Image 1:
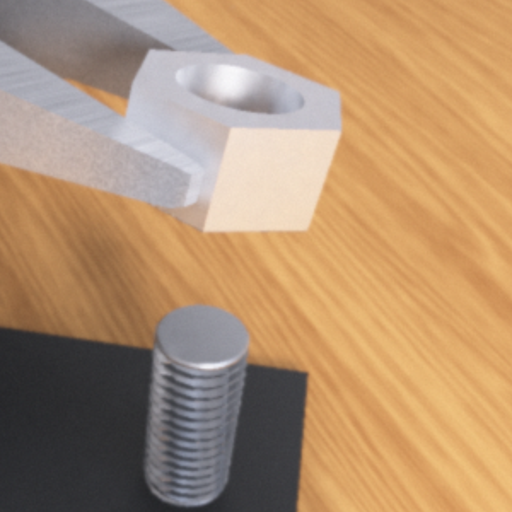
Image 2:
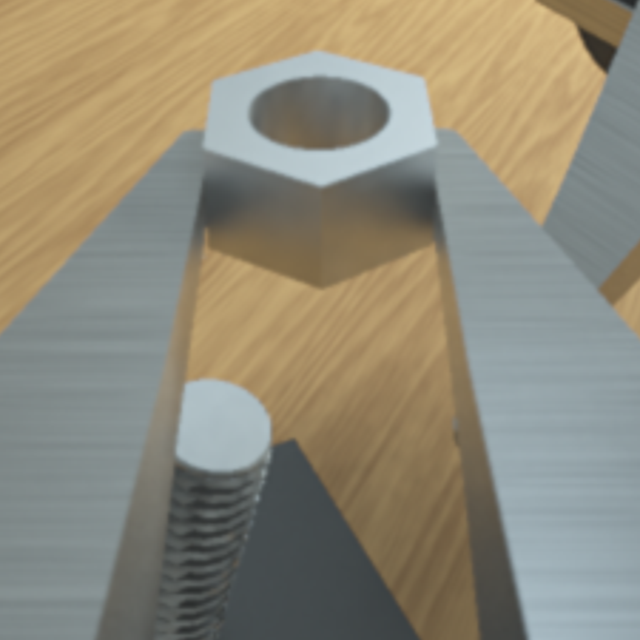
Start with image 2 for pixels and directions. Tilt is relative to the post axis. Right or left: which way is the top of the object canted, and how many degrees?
Left, 13.1 degrees
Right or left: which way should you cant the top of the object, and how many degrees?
Right, 13.1 degrees
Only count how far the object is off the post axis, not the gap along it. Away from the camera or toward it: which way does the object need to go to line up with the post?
toward
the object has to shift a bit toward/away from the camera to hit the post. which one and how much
toward, 3.9 mm
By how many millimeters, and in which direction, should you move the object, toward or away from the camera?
3.9 mm toward the camera
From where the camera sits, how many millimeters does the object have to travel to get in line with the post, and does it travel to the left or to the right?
5.8 mm, to the left
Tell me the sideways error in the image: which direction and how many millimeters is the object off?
Right, 5.8 mm
